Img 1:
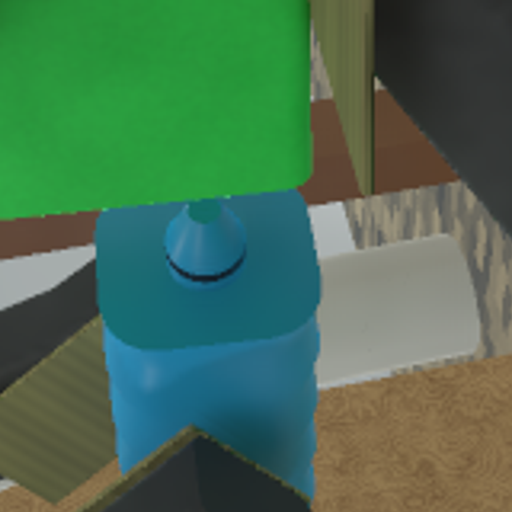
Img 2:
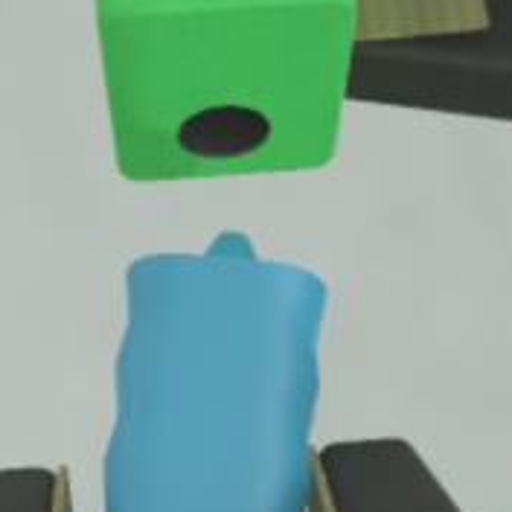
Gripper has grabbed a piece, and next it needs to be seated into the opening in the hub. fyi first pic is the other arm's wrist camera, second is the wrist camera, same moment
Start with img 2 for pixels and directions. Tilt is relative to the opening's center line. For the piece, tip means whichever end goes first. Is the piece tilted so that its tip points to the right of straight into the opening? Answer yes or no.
yes
